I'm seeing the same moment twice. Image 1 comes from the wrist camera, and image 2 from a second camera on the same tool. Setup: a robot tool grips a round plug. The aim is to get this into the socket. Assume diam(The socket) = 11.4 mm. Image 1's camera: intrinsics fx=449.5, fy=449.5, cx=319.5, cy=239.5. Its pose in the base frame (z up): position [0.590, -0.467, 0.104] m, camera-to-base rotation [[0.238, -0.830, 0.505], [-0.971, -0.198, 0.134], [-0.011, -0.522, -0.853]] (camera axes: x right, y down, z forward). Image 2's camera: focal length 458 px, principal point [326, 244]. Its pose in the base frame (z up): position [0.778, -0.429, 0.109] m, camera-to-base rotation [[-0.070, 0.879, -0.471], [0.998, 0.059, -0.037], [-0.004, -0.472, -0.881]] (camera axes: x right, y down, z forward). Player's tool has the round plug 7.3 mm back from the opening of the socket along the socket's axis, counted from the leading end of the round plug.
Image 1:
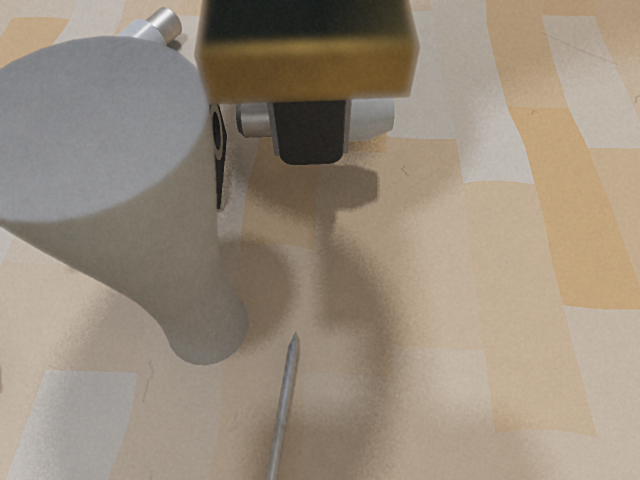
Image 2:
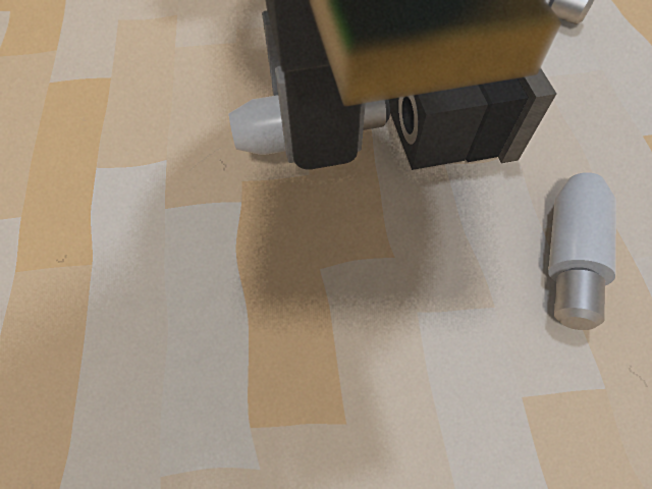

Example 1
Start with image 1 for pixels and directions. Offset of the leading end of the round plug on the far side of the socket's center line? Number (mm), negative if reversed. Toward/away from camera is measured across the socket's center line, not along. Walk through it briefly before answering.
Image 1: tip at [238, 118], socket at [216, 131]
Image 2: tip at [386, 106], socket at [408, 115]
Let g be the gap along the axis, d the offset away from image 1's camera, and s the offset downward in image 1
s ≈ -3.3 mm
In image 1 it looks 6.4 mm out along the axis: 0.98 g + 0.2 d = 6.4
In image 2 it looks -3.4 mm across the axis (down is positive): 1.0 d - 0.04 s = -3.4
Solving: g = 7.3 mm, d = -3.5 mm
So: -3.5

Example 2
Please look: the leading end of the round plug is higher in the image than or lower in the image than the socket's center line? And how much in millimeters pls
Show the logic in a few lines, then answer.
Tip at [238, 118], socket at [216, 131]
Gap along the axis ≈ 7.3 mm
Pushed straight in, it lands at [213, 119]
Its miss has a component of 11.7 px up in the image
Scale that way ≈ 3.51 px/mm
Offset = 11.7 / 3.51 = 3.3 mm
So: Higher, 3.3 mm
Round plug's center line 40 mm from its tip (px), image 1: [375, 113]
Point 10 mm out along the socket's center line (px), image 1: [249, 129]
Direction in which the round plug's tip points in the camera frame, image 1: [-1.00, 0.04, -0.01]
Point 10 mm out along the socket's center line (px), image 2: [375, 120]
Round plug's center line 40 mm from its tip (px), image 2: [249, 128]
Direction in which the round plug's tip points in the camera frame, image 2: [0.98, -0.19, 0.10]
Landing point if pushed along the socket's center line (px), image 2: [410, 102]

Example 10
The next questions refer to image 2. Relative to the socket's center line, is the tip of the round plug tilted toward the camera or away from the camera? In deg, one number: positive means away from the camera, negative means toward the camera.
0
